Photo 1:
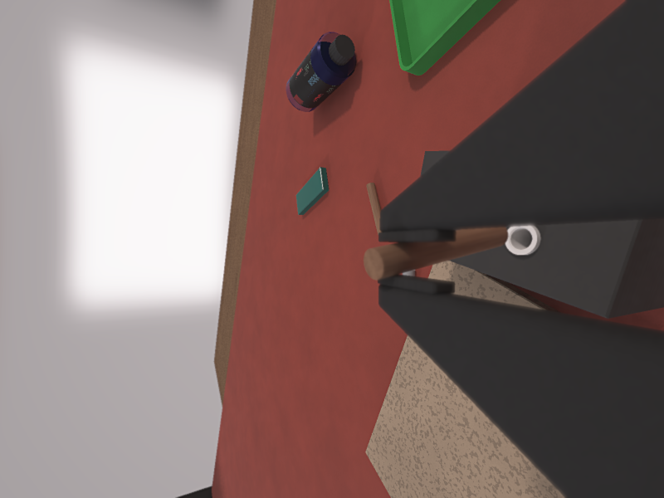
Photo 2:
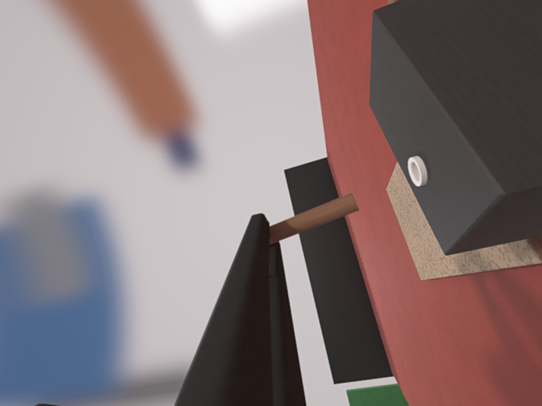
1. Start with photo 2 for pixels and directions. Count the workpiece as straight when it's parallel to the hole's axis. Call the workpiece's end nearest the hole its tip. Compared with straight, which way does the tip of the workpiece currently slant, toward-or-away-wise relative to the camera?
Toward the camera
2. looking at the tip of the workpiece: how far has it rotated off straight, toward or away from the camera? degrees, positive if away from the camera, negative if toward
-7°
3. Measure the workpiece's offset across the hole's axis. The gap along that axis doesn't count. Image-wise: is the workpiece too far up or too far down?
Too far down
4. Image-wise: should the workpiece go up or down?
Up
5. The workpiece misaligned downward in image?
Yes
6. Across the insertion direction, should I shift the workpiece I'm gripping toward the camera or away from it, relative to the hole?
I should shift it away from the camera.
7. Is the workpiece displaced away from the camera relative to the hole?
No
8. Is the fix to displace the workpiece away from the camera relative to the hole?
Yes
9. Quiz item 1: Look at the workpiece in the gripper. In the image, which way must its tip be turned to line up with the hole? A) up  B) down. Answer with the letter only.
B
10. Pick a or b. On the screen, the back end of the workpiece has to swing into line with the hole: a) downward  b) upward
b
